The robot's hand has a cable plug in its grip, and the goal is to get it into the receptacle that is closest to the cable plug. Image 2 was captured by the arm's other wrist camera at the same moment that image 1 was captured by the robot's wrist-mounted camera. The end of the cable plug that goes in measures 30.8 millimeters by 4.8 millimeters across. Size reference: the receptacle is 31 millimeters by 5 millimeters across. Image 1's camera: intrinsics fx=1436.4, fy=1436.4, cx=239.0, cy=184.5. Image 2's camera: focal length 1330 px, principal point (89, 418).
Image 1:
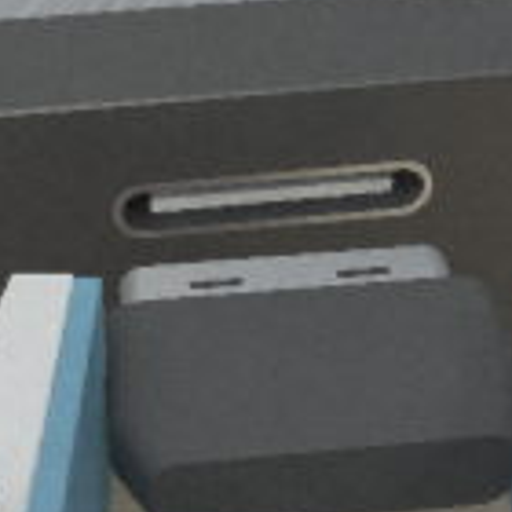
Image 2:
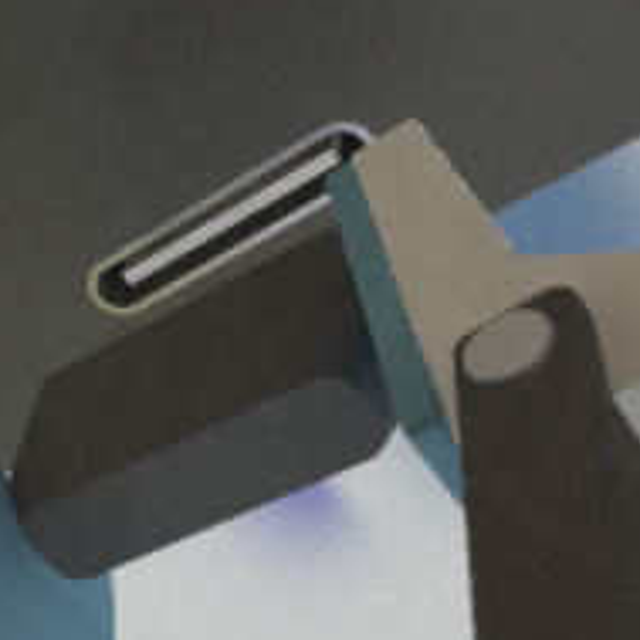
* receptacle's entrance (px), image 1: (274, 199)
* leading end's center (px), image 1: (283, 274)
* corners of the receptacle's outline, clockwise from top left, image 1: (123, 193), (422, 166), (419, 206), (126, 233)
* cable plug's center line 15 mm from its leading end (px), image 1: (311, 385)
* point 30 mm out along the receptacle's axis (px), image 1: (327, 408)
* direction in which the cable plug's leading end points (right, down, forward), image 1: [-0.13, -0.58, 0.80]
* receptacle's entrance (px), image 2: (225, 224)
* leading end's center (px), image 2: (226, 293)
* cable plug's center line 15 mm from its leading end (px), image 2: (209, 394)
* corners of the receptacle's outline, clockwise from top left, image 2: (88, 278), (346, 122), (376, 164), (118, 313)
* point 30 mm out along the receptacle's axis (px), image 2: (192, 414)
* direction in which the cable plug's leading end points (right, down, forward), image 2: [0.17, -0.61, 0.77]
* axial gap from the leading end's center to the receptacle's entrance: 13 mm
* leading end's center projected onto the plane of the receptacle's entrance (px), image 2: (237, 223)
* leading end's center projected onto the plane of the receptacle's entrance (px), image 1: (264, 196)
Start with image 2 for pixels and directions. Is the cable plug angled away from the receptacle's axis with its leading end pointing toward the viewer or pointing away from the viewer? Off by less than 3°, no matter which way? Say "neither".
neither
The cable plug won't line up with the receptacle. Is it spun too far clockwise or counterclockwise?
It's spun 2° too far clockwise.
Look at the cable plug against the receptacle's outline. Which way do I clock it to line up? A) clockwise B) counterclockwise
B
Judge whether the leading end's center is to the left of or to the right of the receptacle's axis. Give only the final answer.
right
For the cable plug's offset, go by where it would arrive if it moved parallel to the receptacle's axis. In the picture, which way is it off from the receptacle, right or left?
right
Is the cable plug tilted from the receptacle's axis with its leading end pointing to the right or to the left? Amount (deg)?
0°
